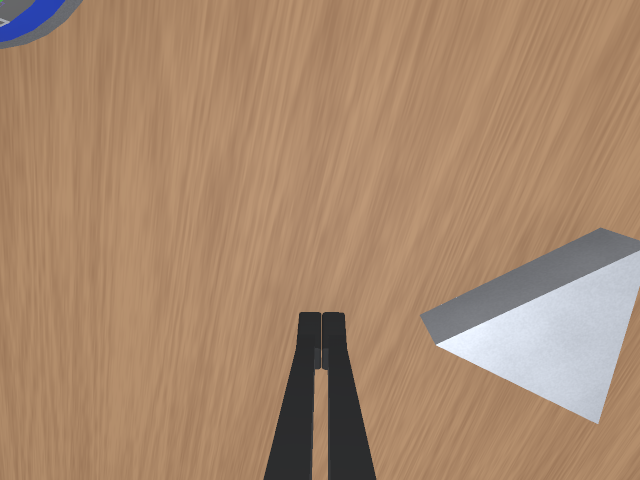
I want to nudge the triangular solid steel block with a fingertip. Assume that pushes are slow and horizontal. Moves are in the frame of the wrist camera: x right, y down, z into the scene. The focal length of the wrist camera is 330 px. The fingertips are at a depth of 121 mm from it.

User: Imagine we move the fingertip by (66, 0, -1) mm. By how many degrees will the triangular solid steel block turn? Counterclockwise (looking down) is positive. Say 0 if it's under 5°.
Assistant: 0
